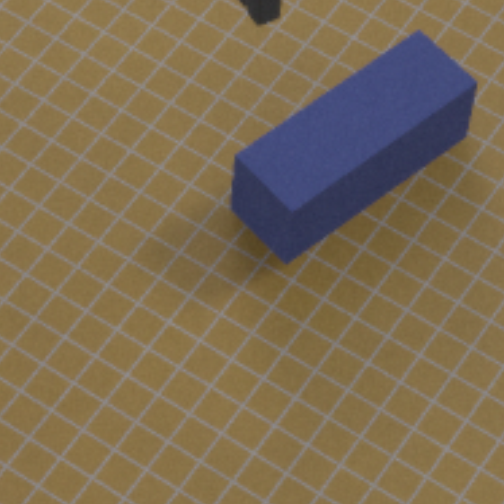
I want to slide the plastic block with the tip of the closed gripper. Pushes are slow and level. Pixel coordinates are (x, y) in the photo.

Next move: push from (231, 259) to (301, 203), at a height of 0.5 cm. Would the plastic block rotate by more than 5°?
No
